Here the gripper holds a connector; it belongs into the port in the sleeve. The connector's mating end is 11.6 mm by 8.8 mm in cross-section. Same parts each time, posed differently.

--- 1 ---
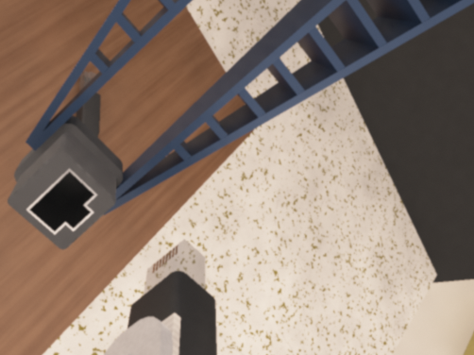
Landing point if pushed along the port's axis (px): [175, 260]

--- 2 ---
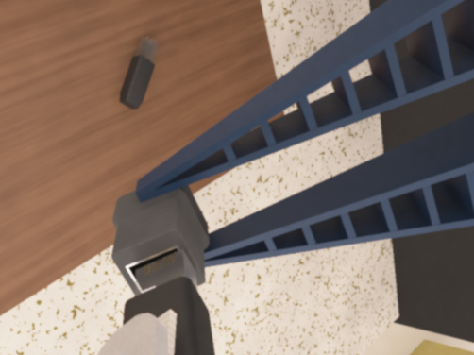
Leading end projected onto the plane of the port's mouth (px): [165, 269]

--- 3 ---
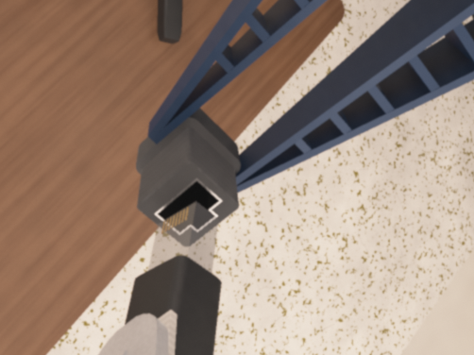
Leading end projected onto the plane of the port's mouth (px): [188, 207]

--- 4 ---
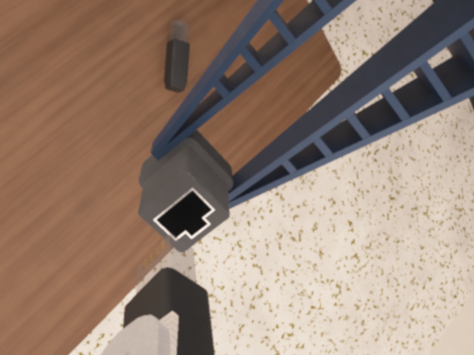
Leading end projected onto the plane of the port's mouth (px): [168, 224]
